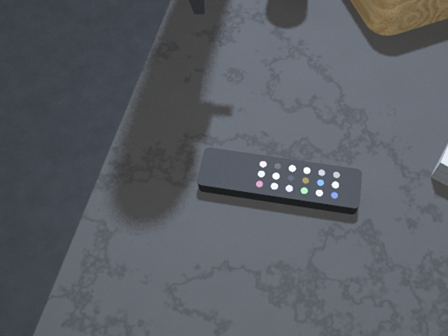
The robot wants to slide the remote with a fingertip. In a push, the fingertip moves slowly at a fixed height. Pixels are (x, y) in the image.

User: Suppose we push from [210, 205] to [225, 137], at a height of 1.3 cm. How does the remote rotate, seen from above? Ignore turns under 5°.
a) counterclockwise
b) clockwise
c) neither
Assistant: b
